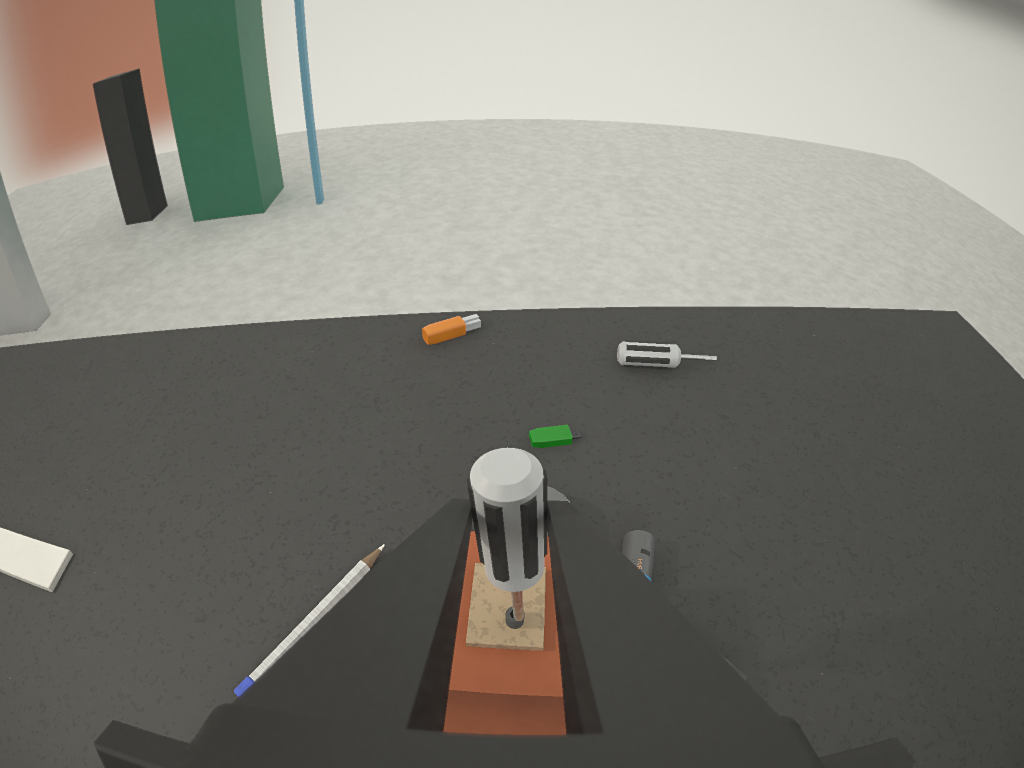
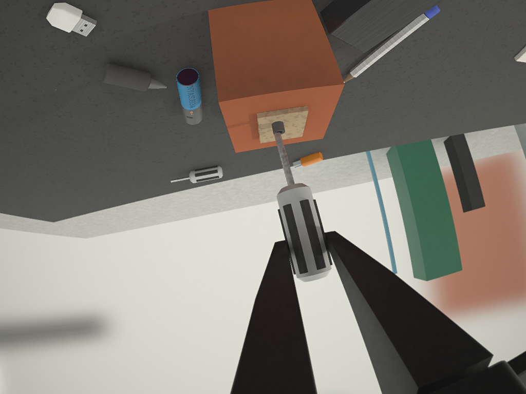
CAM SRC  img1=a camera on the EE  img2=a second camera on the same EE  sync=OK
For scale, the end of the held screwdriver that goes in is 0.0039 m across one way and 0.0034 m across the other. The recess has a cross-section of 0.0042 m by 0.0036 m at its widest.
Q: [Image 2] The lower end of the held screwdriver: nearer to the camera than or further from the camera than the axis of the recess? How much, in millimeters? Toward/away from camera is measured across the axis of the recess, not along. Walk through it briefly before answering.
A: Image 2: leading end at (277, 133), recess at (279, 132)
Image 1: leading end at (518, 617), recess at (515, 614)
Let g be the gap along the axis, d the offset away from image 2's camera, and s the offset to the right in image 2
s ≈ -1.3 mm
In image 2 it looks 0.4 mm out along the axis: 0.91 g + 0.41 d = 0.4
In image 1 it looks -1.1 mm out along the axis: 0.46 g + 0.88 d - 0.07 s = -1.1
Solving: g = 1.4 mm, d = -2.1 mm
Answer: 2.1 mm nearer

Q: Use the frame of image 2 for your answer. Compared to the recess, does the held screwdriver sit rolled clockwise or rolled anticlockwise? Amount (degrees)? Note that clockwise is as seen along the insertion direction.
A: 3° anticlockwise

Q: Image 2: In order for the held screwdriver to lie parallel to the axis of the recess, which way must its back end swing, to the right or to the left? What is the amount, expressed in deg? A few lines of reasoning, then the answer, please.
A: Leading end at (277, 133)
50 mm back along its center line: (300, 217)
If it were straight, that would be at (294, 219)
The difference has a component of 6.1 px to the right
At about 1.88 px/mm, that's 6.1 / 1.88 = 3.2 mm
Its back end leans asin(3.2 / 50) = 4° that way, so its leading end points to the left
Answer: 4° left
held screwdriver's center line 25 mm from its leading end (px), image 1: (515, 583)
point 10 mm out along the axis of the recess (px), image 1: (515, 601)
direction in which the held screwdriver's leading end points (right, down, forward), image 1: [0.05, 0.78, 0.63]
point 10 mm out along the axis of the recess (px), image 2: (282, 148)
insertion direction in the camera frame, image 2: [-0.17, -0.96, 0.21]
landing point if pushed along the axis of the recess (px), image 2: (276, 131)
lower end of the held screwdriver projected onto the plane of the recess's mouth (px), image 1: (518, 618)
